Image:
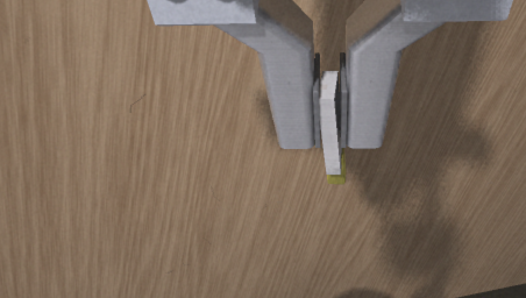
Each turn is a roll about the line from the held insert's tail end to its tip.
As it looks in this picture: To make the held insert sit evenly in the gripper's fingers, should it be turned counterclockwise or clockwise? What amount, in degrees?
counterclockwise, 6°
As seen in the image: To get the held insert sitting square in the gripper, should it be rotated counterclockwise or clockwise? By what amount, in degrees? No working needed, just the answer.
counterclockwise, 6°
